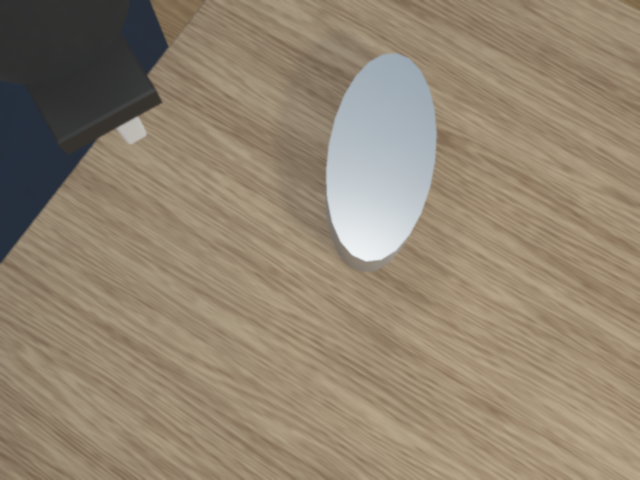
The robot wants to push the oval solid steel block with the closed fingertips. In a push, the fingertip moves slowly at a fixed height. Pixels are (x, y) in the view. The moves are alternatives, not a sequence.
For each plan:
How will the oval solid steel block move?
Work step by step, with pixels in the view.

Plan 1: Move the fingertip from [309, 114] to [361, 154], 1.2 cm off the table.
Center of mass: [379, 162]
Looking along the push, its line passes 0.1 cm right of the center of mass.
That leaves almost no lever to turn it.
Answer: It slides along with almost no turn.

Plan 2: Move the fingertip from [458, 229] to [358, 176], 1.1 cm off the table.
Center of mass: [379, 162]
Looking along the push, its line passes 1.3 cm left of the center of mass.
Pushing on the left turns it clockwise.
Answer: It slides, and turns clockwise by about 25° (seen from above).

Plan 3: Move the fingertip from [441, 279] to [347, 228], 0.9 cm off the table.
Center of mass: [379, 162]
Looking along the push, its line passes 4.9 cm left of the center of mass.
Pushing on the left turns it clockwise.
Answer: It slides, and turns clockwise by about 25° (seen from above).

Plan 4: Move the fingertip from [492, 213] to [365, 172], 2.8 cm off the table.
Center of mass: [379, 162]
Looking along the push, its line passes 1.3 cm left of the center of mass.
Pushing on the left turns it clockwise.
Answer: It slides, and turns clockwise by about 25° (seen from above).

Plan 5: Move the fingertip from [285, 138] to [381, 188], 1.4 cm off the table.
Center of mass: [379, 162]
Looking along the push, its line passes 1.4 cm right of the center of mass.
Pushing on the right turns it counterclockwise.
Answer: It slides, and turns counterclockwise by about 35° (seen from above).

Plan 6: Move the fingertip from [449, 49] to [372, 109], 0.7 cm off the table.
Center of mass: [379, 162]
Looking along the push, its line passes 3.6 cm right of the center of mass.
Pushing on the right turns it counterclockwise.
Answer: It slides, and turns counterclockwise by about 15° (seen from above).

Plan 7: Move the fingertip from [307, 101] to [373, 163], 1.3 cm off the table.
Center of mass: [379, 162]
Looking along the push, its line passes 0.1 cm right of the center of mass.
That leaves almost no lever to turn it.
Answer: It slides along with almost no turn.

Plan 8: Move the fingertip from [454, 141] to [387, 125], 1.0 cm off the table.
Center of mass: [379, 162]
Looking along the push, its line passes 3.2 cm right of the center of mass.
Pushing on the right turns it counterclockwise.
Answer: It slides, and turns counterclockwise by about 25° (seen from above).
